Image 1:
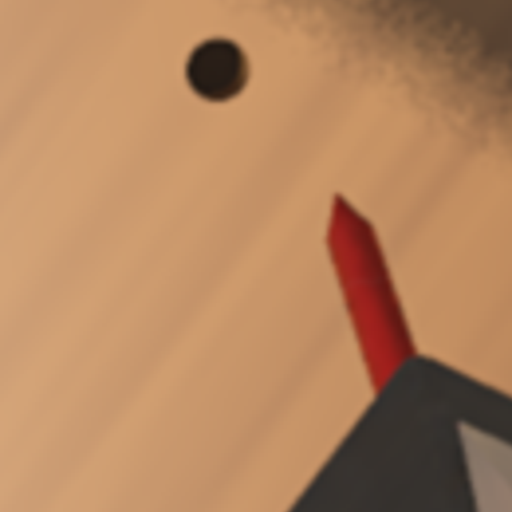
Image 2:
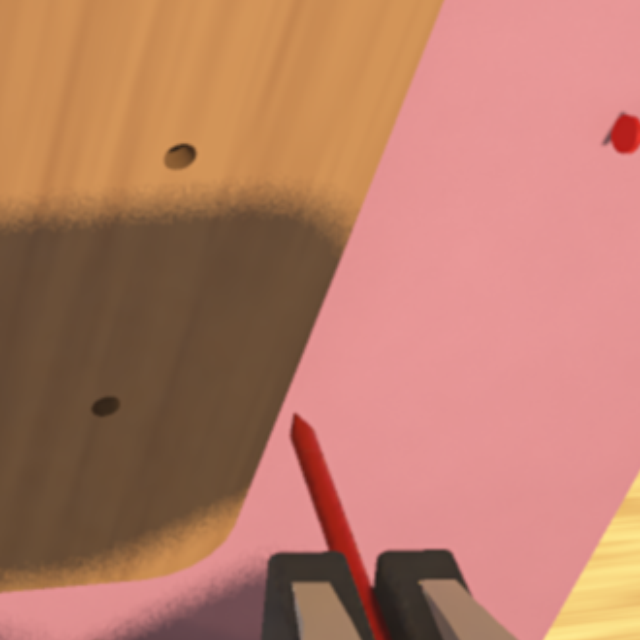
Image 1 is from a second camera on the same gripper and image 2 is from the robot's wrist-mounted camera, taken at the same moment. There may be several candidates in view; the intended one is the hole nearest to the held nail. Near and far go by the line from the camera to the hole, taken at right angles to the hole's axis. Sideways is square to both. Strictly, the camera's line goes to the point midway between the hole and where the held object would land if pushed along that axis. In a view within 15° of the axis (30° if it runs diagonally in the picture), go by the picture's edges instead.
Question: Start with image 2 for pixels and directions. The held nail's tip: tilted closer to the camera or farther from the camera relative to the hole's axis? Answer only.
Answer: farther

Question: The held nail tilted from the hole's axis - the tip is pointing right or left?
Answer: right

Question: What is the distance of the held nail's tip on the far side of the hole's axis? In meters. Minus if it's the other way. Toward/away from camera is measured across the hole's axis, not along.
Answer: 0.0001
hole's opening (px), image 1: (217, 70)
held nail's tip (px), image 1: (337, 196)
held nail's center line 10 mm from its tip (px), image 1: (375, 310)
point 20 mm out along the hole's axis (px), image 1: (272, 127)
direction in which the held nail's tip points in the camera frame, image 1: [-0.06, -0.43, 0.90]
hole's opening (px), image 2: (180, 156)
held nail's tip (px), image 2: (294, 414)
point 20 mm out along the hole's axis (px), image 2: (232, 275)
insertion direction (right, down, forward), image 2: [-0.23, -0.68, 0.70]
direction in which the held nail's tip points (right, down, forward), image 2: [-0.06, -0.43, 0.90]
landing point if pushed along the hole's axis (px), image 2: (181, 157)
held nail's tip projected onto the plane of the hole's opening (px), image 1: (216, 67)
